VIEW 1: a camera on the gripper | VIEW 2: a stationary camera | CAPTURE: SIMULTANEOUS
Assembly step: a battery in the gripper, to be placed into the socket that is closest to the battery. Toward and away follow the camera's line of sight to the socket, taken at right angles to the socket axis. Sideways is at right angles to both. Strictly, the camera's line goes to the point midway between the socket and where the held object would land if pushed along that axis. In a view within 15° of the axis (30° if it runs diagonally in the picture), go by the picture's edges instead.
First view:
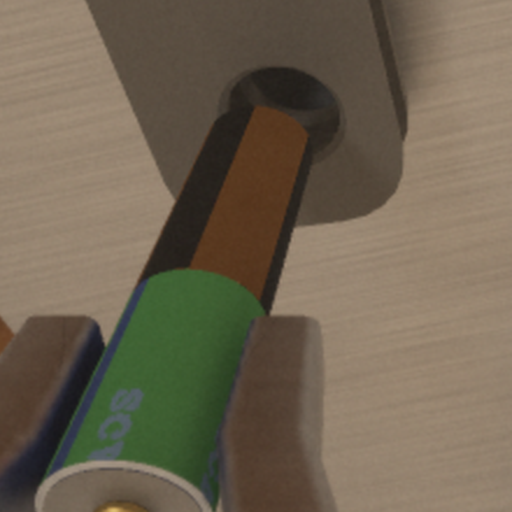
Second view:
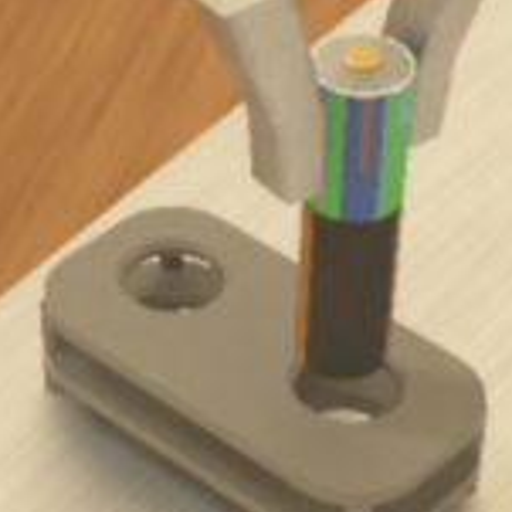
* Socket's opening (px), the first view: (282, 118)
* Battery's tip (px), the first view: (260, 148)
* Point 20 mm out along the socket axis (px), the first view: (257, 189)
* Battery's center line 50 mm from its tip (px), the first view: (169, 395)
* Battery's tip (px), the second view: (342, 349)
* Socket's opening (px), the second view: (347, 379)
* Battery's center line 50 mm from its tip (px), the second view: (357, 134)
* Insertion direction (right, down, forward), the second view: [-0.02, 0.69, 0.72]
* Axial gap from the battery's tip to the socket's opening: 9.0 mm
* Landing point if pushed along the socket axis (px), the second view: (339, 384)
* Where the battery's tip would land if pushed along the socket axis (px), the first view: (271, 118)
